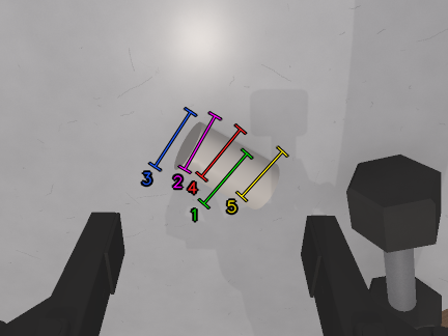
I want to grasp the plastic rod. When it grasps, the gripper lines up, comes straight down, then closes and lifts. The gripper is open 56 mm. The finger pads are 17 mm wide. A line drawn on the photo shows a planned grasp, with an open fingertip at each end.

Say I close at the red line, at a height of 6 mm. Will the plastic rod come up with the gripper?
Yes
